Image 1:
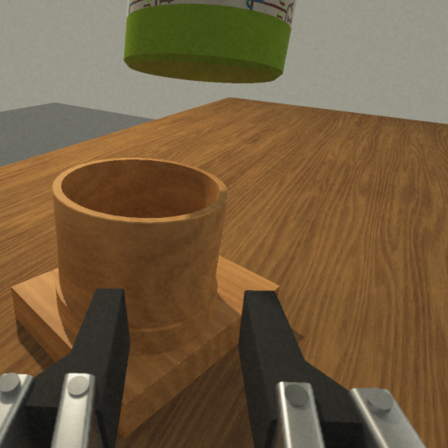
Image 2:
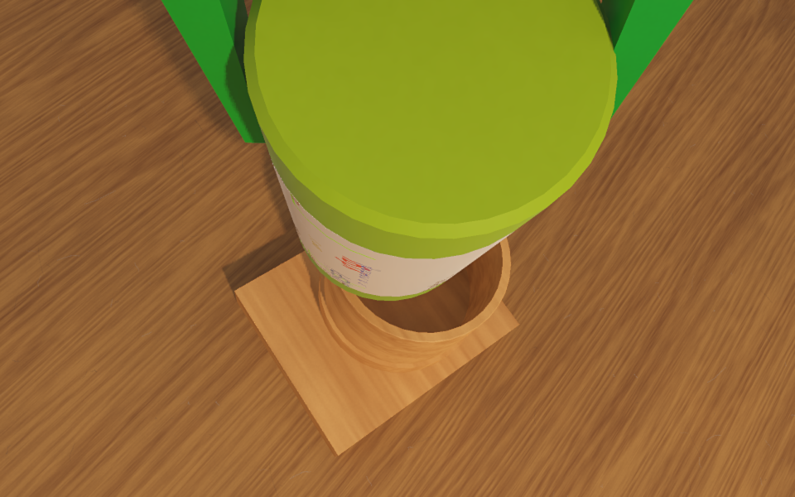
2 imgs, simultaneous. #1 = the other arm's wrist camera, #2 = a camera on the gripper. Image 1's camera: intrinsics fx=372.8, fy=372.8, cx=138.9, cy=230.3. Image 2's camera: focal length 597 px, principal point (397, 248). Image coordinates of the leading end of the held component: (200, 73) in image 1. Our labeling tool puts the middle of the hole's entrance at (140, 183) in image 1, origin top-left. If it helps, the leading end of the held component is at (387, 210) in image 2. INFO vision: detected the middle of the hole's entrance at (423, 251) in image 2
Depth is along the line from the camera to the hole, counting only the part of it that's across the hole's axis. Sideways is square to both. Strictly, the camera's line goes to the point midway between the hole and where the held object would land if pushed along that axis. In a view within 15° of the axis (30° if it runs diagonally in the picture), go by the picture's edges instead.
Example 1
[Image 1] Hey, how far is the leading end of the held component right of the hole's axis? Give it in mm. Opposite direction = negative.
22.2
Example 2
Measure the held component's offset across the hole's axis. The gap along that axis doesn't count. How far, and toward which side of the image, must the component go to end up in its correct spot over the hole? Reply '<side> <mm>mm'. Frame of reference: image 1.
left 22.2mm
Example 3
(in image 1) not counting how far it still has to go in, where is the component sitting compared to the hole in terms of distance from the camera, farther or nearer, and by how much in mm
farther, 8.3 mm
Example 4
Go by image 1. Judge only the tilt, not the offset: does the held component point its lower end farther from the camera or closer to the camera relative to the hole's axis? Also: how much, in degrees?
Closer, 11°
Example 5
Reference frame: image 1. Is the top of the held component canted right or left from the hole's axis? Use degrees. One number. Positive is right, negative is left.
2
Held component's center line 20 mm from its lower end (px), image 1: (207, 19)
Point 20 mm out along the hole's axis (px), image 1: (142, 139)
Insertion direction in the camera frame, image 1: [-0.04, 0.88, 0.47]
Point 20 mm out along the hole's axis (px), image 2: (434, 234)
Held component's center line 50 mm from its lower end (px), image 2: (401, 165)
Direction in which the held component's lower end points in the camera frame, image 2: [-0.09, 0.18, 0.98]
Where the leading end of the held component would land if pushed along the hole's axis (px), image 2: (369, 255)
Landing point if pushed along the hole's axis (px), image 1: (189, 180)
